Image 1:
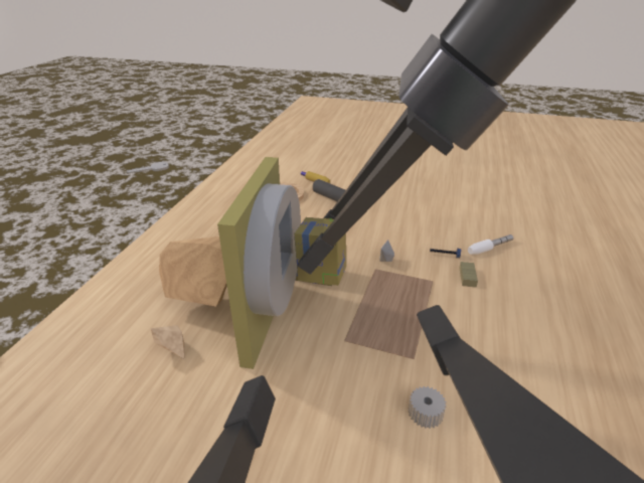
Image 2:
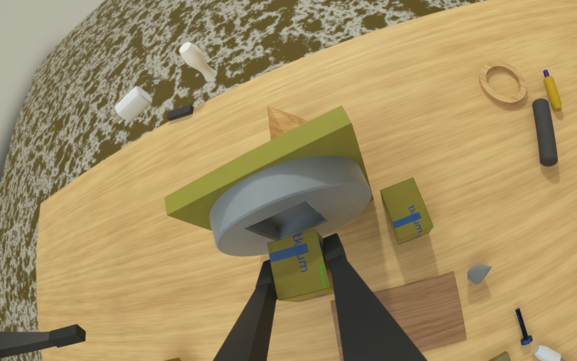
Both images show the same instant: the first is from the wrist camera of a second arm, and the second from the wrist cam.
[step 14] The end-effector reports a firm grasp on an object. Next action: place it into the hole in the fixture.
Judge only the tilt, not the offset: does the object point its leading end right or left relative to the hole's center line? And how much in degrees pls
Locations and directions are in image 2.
Right, 6°
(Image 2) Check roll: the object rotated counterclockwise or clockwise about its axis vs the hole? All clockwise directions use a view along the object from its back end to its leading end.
Clockwise
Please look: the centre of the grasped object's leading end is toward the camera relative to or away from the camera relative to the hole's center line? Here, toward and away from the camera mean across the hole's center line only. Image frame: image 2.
Away
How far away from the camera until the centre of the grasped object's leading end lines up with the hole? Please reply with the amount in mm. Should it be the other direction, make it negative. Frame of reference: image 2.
-5.6
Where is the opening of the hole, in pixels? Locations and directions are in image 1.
(286, 240)
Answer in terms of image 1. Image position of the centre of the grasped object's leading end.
(301, 248)
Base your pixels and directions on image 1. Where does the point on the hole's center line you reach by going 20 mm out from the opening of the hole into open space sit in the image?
(314, 243)
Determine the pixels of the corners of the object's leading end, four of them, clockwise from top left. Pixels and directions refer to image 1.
(305, 217), (308, 261), (298, 279), (294, 233)
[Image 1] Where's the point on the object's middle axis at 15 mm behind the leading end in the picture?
(322, 250)
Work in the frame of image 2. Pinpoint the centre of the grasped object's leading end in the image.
(300, 243)
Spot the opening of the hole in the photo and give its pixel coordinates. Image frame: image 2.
(290, 224)
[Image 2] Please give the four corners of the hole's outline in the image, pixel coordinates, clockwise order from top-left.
(247, 228), (305, 202), (326, 221), (279, 241)
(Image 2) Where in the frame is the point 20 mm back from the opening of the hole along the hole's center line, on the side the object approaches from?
(302, 259)
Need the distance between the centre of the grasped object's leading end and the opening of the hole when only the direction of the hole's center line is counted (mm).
10.5 mm
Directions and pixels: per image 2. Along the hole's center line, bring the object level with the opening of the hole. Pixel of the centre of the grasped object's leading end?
(294, 226)
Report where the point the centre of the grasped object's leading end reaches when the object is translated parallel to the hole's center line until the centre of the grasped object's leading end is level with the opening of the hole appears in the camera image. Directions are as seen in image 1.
(287, 247)
